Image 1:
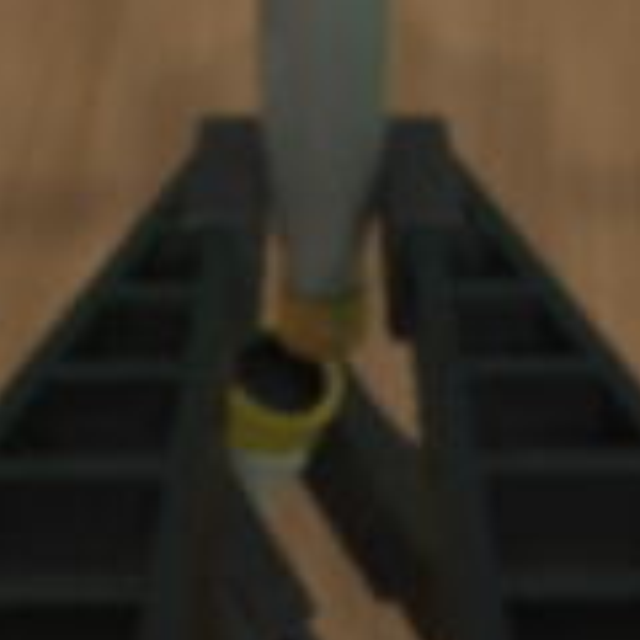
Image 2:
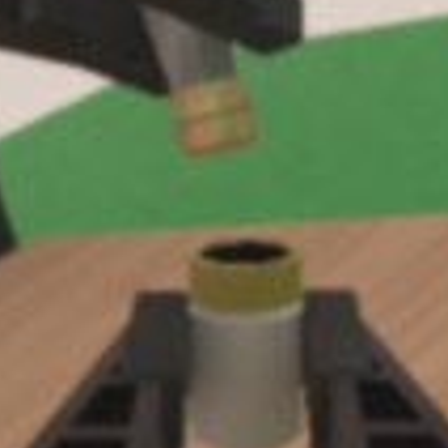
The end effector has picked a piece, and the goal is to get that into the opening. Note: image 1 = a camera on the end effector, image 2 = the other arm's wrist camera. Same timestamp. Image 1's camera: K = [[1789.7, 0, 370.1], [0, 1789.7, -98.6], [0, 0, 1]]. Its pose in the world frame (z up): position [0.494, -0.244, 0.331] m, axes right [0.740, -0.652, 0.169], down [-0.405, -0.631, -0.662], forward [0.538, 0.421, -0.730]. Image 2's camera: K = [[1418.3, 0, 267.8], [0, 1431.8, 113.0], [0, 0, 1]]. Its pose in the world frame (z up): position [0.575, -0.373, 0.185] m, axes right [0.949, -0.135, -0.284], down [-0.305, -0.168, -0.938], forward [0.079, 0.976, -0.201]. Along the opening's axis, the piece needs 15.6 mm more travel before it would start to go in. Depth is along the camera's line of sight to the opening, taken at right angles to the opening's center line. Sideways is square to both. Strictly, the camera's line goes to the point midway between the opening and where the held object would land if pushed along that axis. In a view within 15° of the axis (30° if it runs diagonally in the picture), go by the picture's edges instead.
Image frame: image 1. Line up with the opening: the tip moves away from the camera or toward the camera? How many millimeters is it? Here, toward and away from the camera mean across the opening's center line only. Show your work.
Image 1: tip at (323, 327), opening at (279, 371)
Image 2: tip at (219, 149), opening at (244, 252)
Let g be the gap along the axis, d the offset away from image 1's camera, and s the offset to the right in image 1
s ≈ 2.0 mm
In image 1 it looks 6.8 mm out along the axis: 0.67 g + 0.74 d = 6.8
In image 2 it looks 13.9 mm out along the axis: 0.96 g + 0.14 d - 0.23 s = 13.9
Solving: g = 15.7 mm, d = -5.0 mm
Answer: away, 5.0 mm
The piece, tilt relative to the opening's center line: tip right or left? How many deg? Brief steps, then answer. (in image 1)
Tip at (323, 327)
30 mm back along its center line: (323, 121)
If it were straight, that would be at (421, 156)
The difference has a component of 102.9 px left
At about 9.25 px/mm, that's 102.9 / 9.25 = 11.1 mm
Its rear end leans asin(11.1 / 30) = 22° that way, so its tip points right
Answer: right, 22°
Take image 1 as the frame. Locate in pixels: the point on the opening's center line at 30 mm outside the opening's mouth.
(368, 214)
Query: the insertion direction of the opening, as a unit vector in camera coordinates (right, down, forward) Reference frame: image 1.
[-0.37, 0.75, 0.55]
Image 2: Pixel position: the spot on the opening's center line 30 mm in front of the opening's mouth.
(241, 39)
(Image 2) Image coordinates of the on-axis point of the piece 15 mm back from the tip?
(195, 43)
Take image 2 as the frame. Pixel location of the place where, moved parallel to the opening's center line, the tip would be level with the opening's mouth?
(221, 260)
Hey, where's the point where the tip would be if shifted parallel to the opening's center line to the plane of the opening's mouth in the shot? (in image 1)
(278, 406)
